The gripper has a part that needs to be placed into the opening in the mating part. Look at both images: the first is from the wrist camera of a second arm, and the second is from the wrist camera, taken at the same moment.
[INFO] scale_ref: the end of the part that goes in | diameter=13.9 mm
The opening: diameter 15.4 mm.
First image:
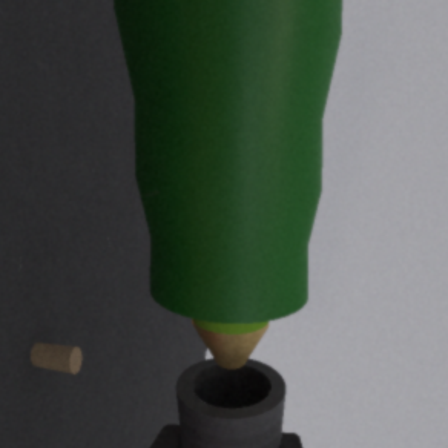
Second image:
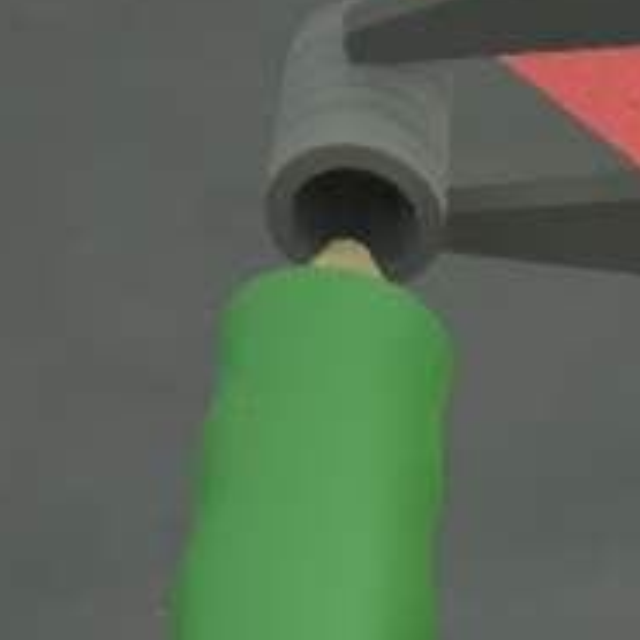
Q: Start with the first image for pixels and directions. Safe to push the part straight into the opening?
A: Yes. It's lined up and straight, so slide it straight in.
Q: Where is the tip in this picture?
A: (231, 361)
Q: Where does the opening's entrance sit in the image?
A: (232, 384)
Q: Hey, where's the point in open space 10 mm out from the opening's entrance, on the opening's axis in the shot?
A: (232, 340)
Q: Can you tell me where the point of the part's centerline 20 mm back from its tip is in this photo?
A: (231, 255)
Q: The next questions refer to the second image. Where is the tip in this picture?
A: (347, 258)
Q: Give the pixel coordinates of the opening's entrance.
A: (354, 224)
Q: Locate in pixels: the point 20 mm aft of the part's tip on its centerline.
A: (331, 395)
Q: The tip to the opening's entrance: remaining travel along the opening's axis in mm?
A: 5.1 mm
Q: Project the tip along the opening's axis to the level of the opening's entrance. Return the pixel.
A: (351, 225)
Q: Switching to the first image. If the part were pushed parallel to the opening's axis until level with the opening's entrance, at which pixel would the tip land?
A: (230, 383)
